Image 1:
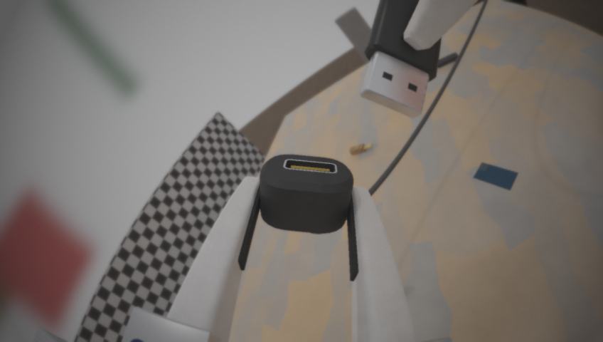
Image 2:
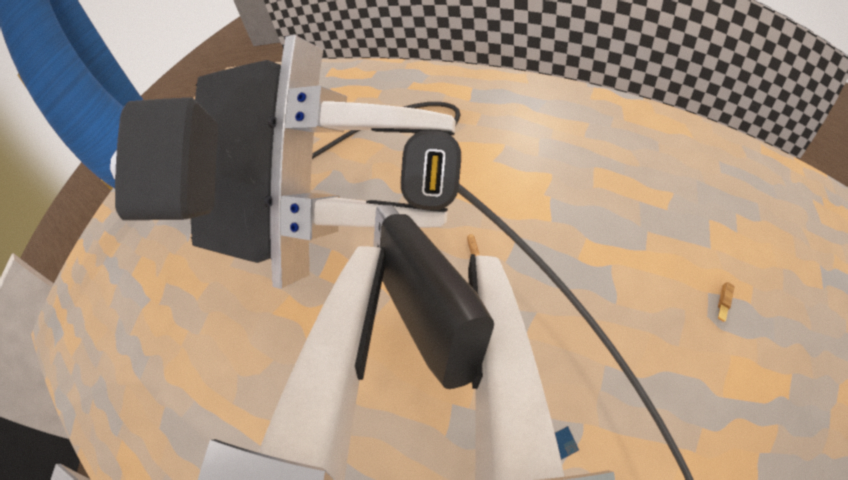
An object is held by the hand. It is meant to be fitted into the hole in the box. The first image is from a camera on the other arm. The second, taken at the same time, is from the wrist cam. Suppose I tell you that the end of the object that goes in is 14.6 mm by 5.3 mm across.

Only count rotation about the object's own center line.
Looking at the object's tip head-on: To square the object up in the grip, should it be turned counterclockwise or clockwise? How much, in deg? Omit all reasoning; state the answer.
4° clockwise

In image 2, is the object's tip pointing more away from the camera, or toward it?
Away

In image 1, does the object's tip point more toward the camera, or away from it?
Toward
